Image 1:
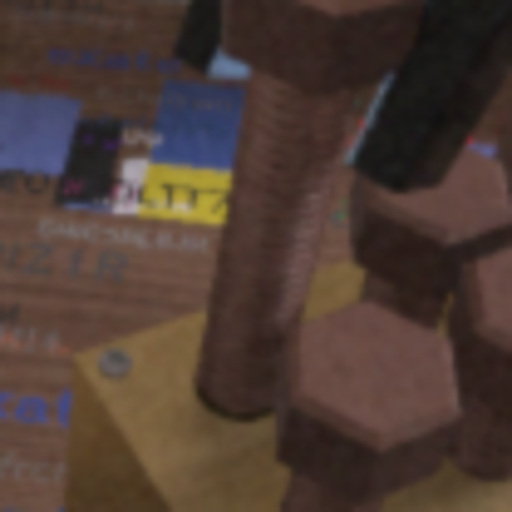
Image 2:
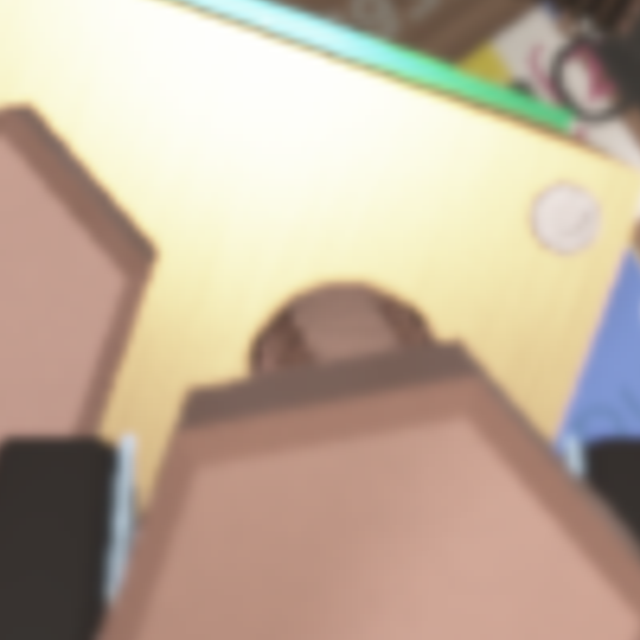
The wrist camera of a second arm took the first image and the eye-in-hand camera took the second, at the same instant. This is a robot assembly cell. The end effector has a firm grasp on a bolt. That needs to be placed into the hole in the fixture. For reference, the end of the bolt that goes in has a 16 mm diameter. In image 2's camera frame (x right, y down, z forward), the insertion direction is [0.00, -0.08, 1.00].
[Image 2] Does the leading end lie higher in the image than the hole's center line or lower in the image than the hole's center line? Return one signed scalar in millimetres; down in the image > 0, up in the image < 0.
0.0
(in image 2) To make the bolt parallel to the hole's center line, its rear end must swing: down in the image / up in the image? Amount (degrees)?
0°
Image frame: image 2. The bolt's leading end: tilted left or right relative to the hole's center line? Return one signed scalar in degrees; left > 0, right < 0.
-1
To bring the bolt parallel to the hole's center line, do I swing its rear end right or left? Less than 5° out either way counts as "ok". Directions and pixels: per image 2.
ok
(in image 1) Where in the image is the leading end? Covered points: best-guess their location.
(240,379)
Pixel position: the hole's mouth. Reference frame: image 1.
(239,385)
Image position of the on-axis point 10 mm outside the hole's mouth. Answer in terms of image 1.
(247,347)
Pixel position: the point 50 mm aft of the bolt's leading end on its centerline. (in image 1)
(286,162)
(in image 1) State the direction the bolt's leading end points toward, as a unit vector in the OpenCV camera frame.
[-0.06, 0.62, 0.78]
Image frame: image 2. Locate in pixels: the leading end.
(344,376)
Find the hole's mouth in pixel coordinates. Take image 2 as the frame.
(344,373)
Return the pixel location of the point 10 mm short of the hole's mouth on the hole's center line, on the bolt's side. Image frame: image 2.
(347,393)
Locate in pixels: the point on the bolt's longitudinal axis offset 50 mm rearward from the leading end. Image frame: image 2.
(357,502)
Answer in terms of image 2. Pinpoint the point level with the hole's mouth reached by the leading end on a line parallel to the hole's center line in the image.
(344,373)
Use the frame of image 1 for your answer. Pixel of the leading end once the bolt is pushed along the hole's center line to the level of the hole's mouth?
(239,385)
